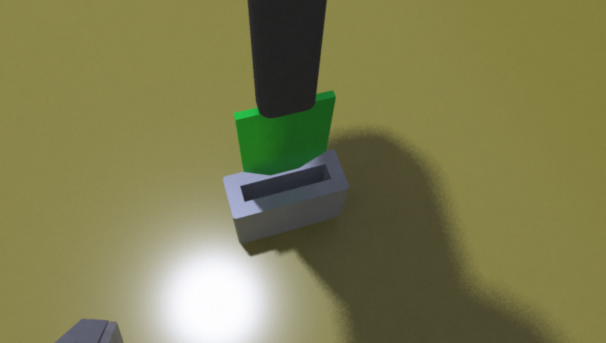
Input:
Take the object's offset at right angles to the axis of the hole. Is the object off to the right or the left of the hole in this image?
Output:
The left

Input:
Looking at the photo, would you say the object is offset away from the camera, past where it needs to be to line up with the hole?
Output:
Yes

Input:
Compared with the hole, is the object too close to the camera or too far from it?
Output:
Too far

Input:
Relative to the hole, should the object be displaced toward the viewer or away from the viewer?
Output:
Toward the viewer
